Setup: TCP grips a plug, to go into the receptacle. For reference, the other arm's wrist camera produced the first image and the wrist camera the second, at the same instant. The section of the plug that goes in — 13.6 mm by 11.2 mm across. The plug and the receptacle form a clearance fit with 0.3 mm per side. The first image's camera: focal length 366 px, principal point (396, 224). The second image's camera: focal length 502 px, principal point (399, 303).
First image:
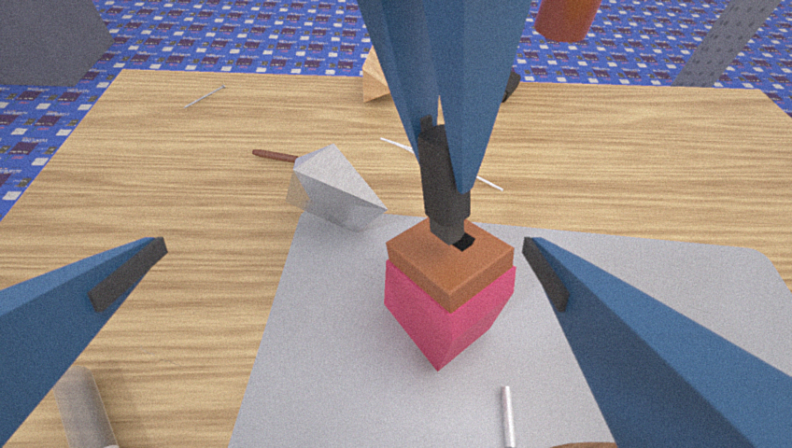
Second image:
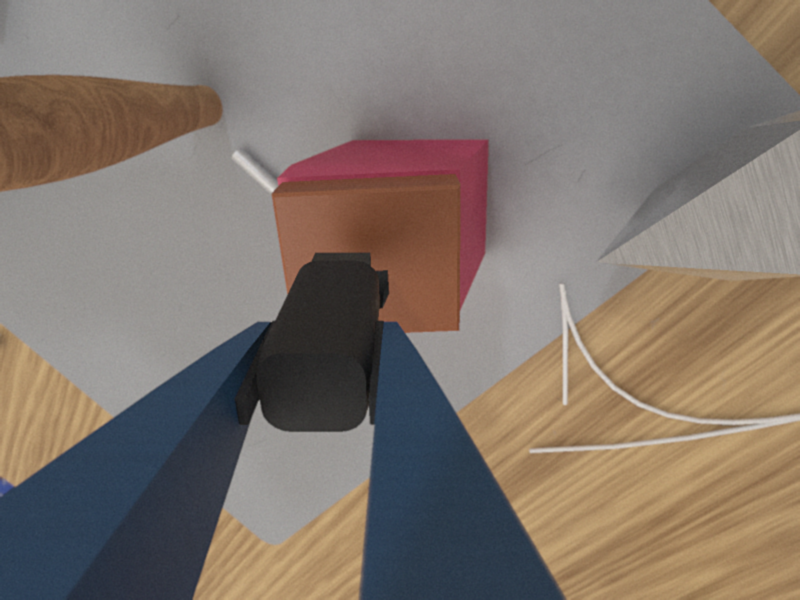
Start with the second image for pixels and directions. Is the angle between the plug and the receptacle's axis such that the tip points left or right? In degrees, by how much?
0.0°
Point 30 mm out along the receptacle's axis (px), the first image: (458, 190)
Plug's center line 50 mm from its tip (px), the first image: (442, 135)
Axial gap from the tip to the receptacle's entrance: 13 mm
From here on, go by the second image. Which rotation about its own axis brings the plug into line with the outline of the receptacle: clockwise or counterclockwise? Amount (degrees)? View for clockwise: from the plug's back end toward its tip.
Counterclockwise, 2.6°
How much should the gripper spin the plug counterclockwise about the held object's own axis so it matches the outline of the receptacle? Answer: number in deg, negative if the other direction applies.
2.6
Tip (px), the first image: (448, 233)
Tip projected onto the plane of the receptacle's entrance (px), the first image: (449, 253)
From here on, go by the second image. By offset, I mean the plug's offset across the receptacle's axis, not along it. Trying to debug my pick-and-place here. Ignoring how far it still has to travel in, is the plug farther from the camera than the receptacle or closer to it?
Closer
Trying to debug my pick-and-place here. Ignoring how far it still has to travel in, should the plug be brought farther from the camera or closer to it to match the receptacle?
Farther
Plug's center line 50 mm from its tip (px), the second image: (313, 392)
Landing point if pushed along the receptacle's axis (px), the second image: (348, 255)
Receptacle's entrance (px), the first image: (460, 239)
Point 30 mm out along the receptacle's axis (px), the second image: (355, 344)
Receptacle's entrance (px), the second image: (363, 290)
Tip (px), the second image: (344, 273)
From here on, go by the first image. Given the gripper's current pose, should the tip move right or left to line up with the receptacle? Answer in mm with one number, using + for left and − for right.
-6
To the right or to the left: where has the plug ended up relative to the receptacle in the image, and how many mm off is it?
To the left, 6 mm
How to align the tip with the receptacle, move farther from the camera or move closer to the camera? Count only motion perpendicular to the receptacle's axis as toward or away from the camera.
Farther
